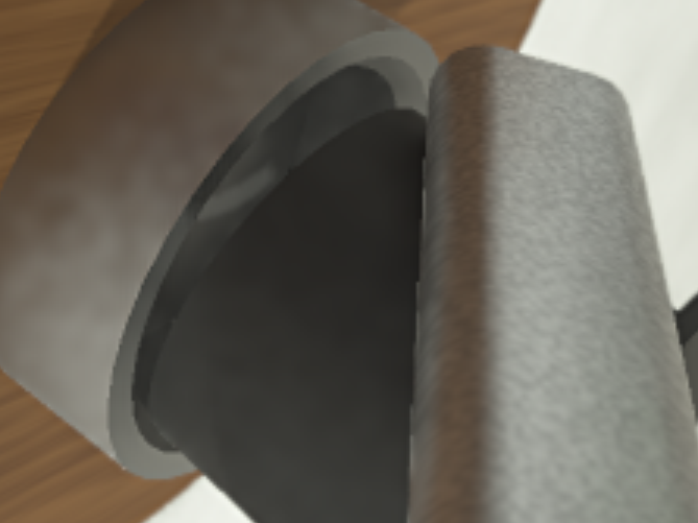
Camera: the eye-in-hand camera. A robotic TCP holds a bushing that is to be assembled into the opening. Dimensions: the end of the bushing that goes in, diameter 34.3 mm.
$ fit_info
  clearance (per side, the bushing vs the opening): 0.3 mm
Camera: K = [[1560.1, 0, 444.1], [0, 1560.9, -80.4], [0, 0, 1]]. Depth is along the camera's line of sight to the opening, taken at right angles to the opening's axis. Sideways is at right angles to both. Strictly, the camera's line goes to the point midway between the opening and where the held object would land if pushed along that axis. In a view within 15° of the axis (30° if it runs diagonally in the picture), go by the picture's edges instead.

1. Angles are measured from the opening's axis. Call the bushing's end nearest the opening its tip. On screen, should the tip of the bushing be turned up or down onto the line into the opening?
down

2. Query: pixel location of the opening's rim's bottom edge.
(176, 430)

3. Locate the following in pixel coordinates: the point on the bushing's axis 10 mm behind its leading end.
(385, 346)

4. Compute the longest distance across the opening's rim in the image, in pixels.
412 px

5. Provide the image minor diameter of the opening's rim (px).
159 px

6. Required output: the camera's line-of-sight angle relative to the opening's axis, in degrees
66.7°

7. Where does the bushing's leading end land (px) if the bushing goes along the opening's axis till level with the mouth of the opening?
(281, 260)

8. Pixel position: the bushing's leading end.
(300, 272)

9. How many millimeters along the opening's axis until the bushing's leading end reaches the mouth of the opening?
2.1 mm

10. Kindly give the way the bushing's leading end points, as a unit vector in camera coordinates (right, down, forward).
[-0.75, -0.52, 0.40]

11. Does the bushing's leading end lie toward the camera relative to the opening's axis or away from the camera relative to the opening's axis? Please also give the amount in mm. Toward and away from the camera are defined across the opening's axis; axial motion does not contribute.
toward, 1.3 mm

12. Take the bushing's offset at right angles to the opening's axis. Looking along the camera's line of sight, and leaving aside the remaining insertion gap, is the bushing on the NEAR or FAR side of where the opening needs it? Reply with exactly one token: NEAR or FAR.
NEAR

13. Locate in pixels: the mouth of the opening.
(292, 254)

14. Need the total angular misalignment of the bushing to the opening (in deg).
6.5°
